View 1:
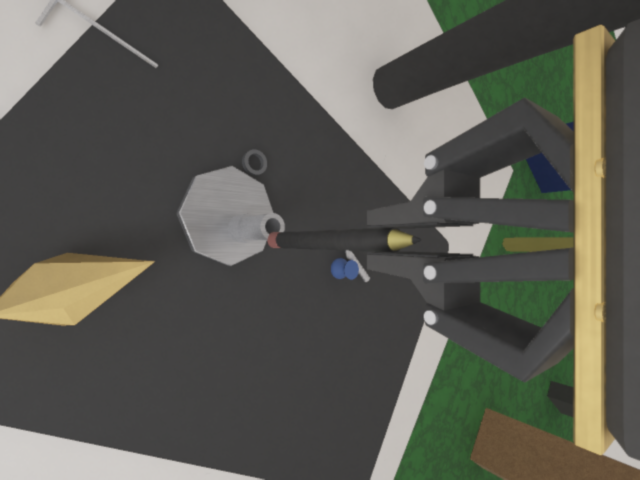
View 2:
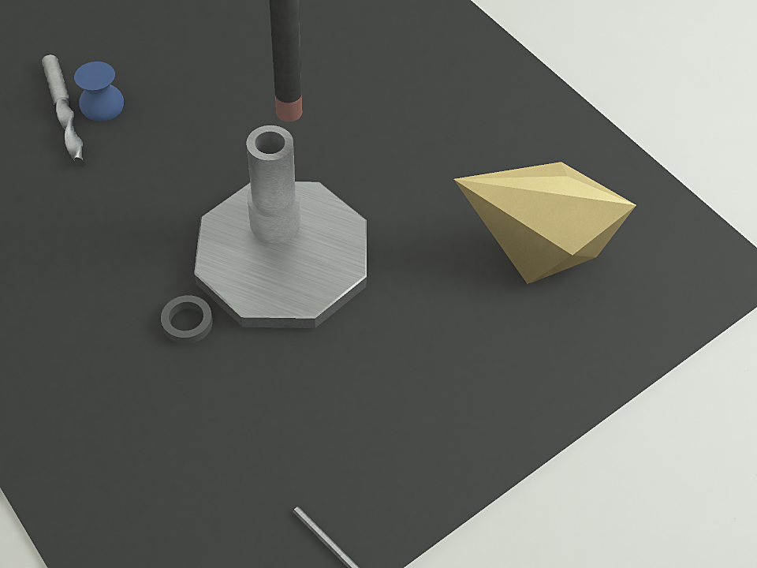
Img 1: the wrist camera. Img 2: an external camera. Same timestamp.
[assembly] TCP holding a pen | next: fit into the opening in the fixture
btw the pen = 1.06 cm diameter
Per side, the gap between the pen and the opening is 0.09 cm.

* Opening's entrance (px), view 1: (272, 226)
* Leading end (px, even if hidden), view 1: (273, 239)
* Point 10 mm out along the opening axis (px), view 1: (280, 226)
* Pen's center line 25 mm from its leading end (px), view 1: (293, 239)
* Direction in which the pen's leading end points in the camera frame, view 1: [-0.60, 0.00, 0.80]
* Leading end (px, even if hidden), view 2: (289, 113)
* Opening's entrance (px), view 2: (269, 142)
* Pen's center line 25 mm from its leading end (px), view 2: (287, 68)
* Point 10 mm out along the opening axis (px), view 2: (268, 125)
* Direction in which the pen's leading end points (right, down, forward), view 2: [-0.04, 0.56, 0.83]
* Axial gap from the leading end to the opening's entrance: 10 mm
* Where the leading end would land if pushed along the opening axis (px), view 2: (290, 130)
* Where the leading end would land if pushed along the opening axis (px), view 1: (266, 239)
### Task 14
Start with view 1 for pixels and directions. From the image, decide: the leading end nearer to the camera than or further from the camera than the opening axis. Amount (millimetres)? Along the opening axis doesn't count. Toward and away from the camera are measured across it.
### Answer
Nearer, 5 mm
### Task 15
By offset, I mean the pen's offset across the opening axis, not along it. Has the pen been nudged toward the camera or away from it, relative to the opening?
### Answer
Toward it
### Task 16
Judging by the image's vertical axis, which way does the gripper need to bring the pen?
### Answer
Up
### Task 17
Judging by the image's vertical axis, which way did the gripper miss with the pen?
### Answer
Down
